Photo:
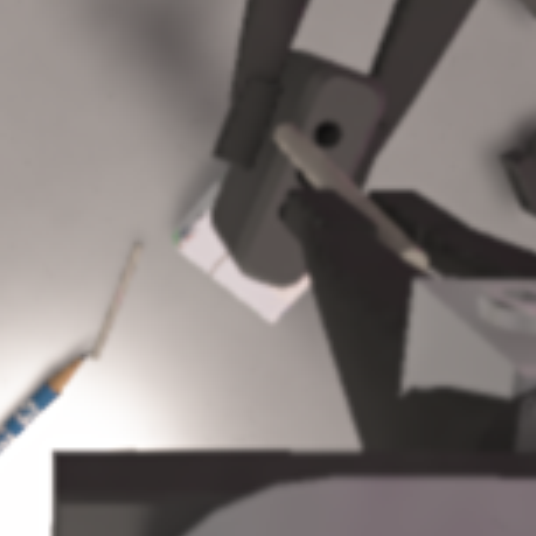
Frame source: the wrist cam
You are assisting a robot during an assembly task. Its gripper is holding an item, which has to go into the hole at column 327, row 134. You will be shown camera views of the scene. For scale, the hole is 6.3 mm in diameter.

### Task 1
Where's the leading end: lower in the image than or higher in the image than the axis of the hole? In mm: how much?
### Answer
0.0 mm
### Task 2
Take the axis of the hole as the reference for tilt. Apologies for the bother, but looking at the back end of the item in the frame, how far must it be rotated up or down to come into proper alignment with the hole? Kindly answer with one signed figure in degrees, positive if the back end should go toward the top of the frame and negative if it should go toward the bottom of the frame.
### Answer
+5°
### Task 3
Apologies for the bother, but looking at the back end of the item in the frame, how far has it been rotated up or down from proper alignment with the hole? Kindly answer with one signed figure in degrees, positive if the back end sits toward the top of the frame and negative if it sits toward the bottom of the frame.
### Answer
-5°
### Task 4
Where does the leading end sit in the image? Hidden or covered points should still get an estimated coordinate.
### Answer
(286, 134)
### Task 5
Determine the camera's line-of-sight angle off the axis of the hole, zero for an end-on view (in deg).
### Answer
21°
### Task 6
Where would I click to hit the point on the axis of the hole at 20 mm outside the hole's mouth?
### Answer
(360, 155)
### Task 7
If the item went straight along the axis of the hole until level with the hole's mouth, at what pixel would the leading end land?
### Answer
(286, 134)
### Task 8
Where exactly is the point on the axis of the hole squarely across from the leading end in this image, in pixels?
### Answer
(328, 134)
